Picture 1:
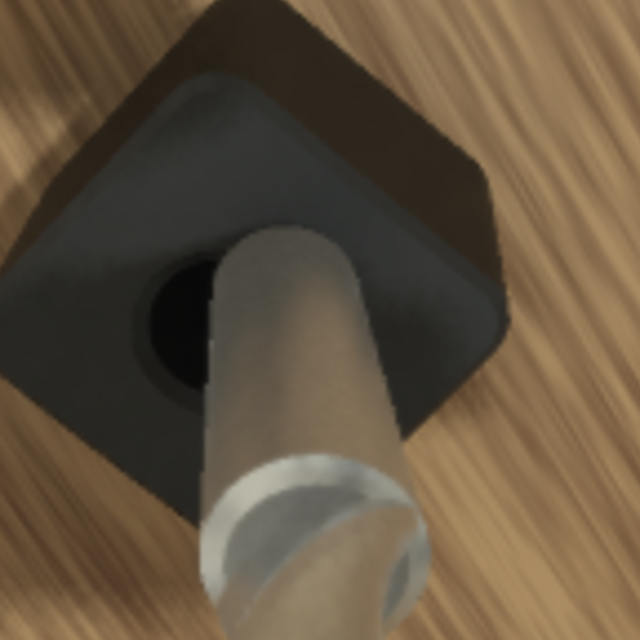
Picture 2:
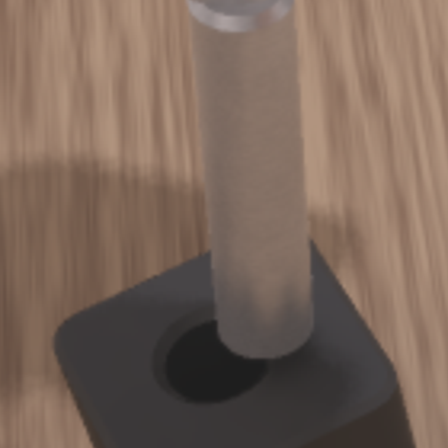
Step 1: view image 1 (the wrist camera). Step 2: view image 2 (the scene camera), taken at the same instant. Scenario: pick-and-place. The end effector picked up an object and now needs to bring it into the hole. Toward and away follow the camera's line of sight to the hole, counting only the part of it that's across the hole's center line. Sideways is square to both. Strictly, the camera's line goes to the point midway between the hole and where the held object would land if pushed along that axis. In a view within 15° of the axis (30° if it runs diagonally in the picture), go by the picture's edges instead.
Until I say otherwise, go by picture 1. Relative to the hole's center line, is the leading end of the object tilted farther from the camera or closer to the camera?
farther
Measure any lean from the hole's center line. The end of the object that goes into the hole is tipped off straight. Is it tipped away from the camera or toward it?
away
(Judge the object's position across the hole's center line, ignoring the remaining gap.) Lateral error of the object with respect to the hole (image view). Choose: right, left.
Right
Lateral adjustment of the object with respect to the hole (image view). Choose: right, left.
Left
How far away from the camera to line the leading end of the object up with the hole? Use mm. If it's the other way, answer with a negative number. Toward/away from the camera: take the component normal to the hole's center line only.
5
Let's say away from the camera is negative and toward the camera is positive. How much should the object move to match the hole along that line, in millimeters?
-5 mm
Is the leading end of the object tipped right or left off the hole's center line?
left
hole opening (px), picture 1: (223, 335)
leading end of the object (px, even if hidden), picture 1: (285, 292)
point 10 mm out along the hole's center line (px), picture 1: (211, 389)
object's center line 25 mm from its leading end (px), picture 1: (296, 390)
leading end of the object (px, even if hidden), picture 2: (266, 330)
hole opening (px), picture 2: (214, 353)
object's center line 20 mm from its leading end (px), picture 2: (257, 212)
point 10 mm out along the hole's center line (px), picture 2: (197, 302)
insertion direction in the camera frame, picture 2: [0.02, 0.67, 0.74]
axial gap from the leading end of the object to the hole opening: 1 mm
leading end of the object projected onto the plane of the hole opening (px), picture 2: (267, 334)
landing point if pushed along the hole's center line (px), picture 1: (286, 288)
